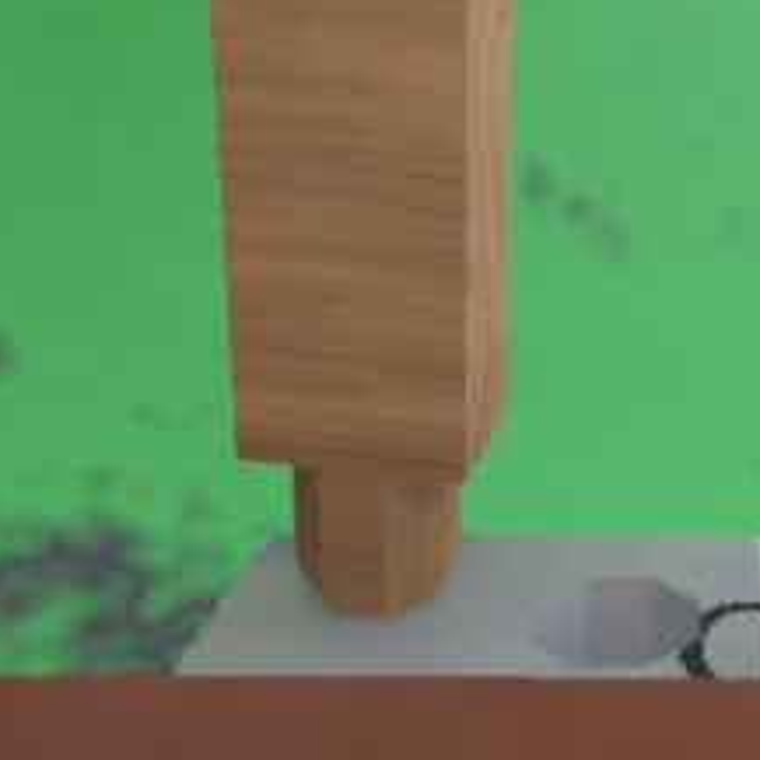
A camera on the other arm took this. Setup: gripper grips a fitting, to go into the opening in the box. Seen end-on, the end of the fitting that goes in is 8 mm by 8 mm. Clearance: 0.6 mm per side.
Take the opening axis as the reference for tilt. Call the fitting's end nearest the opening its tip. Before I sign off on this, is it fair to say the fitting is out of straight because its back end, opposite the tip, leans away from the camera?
No
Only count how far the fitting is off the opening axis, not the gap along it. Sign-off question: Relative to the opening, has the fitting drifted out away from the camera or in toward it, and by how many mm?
Out away from the camera, 3.7 mm
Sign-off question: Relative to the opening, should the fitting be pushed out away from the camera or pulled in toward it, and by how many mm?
In toward the camera, 3.7 mm
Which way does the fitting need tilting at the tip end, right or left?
Right
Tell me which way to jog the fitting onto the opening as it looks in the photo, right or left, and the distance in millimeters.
Right, 12.3 millimeters
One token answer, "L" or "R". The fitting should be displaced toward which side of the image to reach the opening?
R
